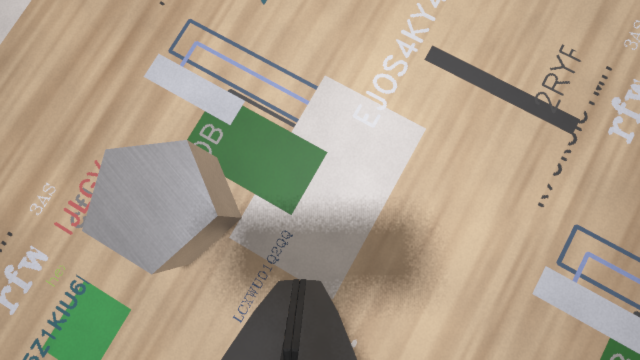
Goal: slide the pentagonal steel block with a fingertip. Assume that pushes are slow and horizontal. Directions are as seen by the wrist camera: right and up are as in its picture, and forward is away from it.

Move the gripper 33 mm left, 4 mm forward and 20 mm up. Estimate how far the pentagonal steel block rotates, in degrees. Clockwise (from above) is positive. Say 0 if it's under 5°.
0

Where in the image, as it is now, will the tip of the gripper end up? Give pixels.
[201, 223]

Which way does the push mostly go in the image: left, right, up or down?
left

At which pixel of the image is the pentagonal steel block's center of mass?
[170, 203]

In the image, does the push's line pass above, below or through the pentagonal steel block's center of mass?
Through it
